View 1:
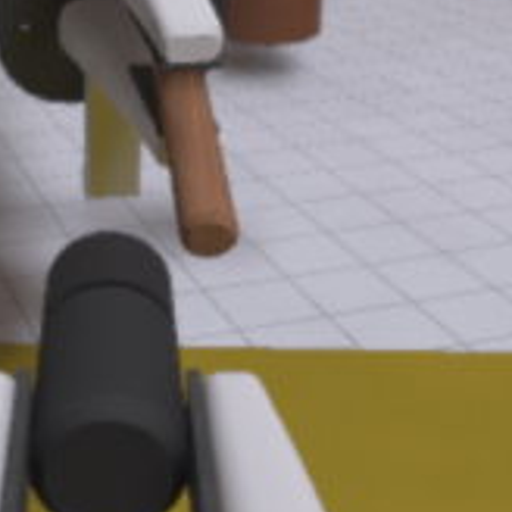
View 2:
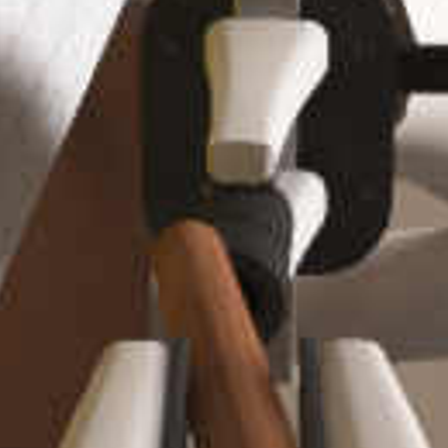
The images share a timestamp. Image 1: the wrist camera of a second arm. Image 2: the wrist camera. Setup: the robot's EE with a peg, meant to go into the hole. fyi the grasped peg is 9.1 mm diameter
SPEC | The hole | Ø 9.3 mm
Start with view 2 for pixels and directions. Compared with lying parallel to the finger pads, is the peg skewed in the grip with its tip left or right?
left
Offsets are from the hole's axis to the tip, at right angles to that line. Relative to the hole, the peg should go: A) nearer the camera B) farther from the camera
B
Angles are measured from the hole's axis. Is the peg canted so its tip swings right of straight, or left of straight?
Left
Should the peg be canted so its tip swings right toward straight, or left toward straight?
Right
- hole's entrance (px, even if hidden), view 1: (108,287)
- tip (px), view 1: (210,239)
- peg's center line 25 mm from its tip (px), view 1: (193,147)
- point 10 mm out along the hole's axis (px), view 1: (108,253)
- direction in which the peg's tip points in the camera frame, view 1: [0.04, 0.51, -0.86]
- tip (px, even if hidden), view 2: (186,251)
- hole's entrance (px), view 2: (228,303)
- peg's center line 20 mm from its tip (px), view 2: (206,317)
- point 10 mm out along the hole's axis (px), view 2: (222,330)
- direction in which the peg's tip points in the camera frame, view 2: [-0.14, -0.20, 0.97]
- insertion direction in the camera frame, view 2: [0.08, -0.16, 0.98]
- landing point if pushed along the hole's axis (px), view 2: (203,201)
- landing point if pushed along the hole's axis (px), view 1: (223,312)
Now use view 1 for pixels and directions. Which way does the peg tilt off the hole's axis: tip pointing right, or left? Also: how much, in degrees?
1° right
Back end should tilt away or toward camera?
away
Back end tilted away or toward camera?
toward
